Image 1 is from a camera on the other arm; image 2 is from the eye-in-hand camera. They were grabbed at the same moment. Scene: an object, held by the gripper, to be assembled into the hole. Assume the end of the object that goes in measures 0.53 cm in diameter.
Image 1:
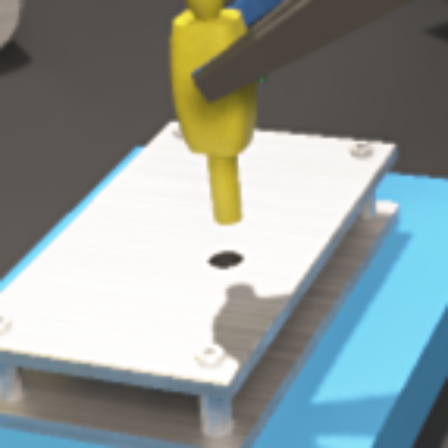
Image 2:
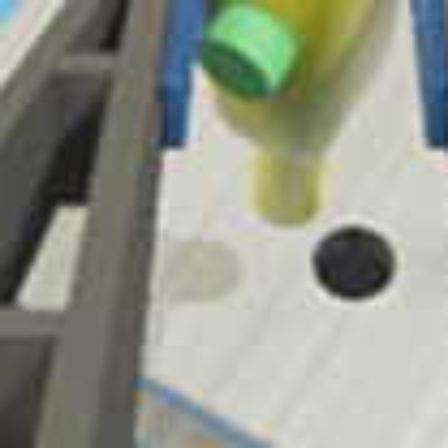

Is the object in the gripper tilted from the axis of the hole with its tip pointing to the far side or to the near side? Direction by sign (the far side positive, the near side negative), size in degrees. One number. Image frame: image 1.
-3
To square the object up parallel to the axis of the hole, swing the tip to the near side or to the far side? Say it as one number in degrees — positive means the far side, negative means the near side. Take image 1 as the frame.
3
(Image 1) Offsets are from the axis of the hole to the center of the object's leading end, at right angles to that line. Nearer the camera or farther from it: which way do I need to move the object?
Farther from it.
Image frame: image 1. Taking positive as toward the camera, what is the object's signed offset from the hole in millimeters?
+5 mm
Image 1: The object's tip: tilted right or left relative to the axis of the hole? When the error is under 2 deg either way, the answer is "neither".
neither
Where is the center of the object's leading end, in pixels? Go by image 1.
(228, 219)
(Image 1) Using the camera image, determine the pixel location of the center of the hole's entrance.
(225, 259)
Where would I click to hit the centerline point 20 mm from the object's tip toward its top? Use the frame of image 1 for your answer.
(216, 107)
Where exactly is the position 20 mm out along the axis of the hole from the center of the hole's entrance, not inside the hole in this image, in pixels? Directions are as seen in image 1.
(215, 155)
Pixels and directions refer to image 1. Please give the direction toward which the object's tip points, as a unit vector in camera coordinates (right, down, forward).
[0.06, 0.86, 0.51]
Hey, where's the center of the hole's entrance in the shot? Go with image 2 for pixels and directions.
(354, 262)
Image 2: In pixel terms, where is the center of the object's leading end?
(286, 197)
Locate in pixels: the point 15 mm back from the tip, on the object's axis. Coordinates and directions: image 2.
(296, 80)
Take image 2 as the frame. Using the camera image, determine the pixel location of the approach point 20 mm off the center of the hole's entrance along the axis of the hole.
(358, 117)
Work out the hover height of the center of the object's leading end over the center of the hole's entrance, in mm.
10
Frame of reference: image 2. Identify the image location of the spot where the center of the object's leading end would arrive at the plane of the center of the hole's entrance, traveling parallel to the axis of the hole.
(287, 269)
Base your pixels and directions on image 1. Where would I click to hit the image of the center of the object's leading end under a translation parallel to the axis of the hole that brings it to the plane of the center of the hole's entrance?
(233, 272)
